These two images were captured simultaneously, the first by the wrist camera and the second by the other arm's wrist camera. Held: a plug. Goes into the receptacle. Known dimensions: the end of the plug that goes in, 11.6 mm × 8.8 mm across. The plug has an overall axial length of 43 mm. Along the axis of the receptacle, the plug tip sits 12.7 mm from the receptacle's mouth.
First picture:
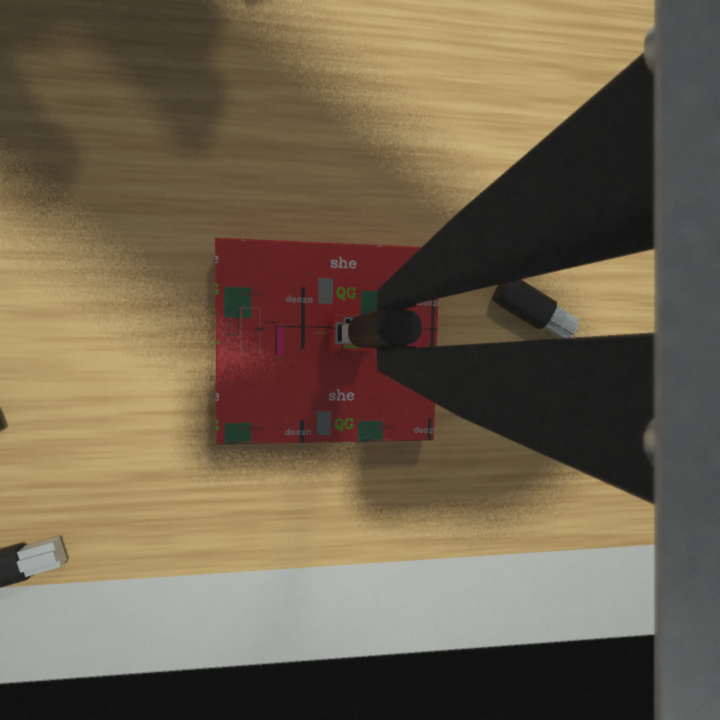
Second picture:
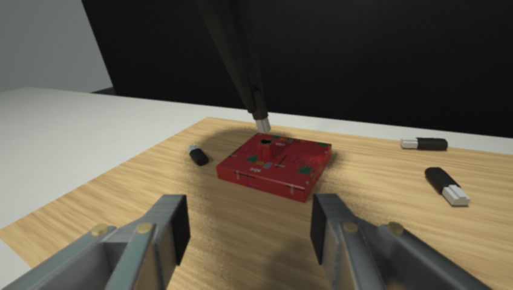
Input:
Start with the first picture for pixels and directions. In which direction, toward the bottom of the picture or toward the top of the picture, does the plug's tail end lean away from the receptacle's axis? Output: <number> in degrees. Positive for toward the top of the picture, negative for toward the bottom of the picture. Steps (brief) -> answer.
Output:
Tip at [356, 334]
30 mm back along its center line: [384, 329]
If it were straight, that would be at [368, 336]
The difference has a component of 7.2 px toward the top of the picture
At about 3.06 px/mm, that's 7.2 / 3.06 = 2.4 mm
Its tail end leans asin(2.4 / 30) = 5° that way, so its tip points toward the bottom of the picture
Answer: 5
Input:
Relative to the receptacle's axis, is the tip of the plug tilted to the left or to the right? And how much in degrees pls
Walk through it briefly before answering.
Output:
Tip at [356, 334]
30 mm back along its center line: [384, 329]
If it were straight, that would be at [368, 336]
The difference has a component of 15.8 px to the right
At about 3.02 px/mm, that's 15.8 / 3.02 = 5.2 mm
Its tail end leans asin(5.2 / 30) = 10° that way, so its tip points to the left
Answer: Left, 10°
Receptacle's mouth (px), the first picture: [352, 333]
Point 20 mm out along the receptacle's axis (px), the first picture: [358, 334]
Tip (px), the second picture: [265, 130]
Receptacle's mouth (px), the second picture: [266, 141]
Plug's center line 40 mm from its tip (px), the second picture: [254, 94]
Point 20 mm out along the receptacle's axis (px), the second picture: [264, 124]
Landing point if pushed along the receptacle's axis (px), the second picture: [266, 141]
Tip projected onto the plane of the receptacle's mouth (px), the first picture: [352, 333]
